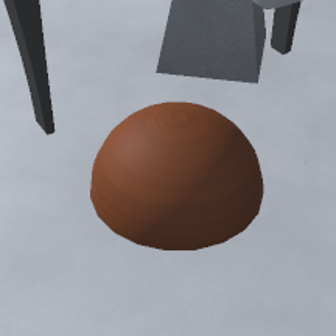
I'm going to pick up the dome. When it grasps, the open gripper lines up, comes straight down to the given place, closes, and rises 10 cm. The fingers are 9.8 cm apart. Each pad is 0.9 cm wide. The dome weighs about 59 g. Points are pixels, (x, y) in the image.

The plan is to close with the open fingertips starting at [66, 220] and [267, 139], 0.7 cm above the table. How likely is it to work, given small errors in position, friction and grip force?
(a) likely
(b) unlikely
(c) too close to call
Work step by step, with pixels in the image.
Way in: clear.
The fingers overlap it by 2.9 cm from their tips.
Width at the pads: 7.0 cm
Once gripped, the pads press on it about 15° from head-on.
Weight: about 59 g
Center of mass: [176, 162], 0.1 cm horizontally from the middle of where it's gripped
The pads can hold that.
Answer: a
